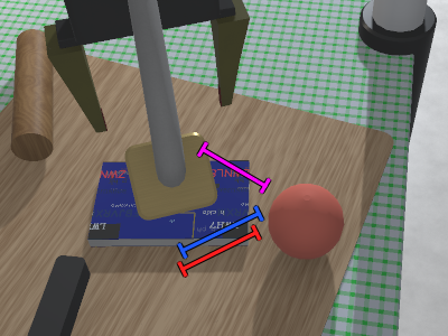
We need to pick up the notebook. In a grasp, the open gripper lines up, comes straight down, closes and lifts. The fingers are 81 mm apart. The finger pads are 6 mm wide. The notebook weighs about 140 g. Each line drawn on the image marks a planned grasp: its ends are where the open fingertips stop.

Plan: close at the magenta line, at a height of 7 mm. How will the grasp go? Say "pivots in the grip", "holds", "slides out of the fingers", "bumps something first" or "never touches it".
slides out of the fingers
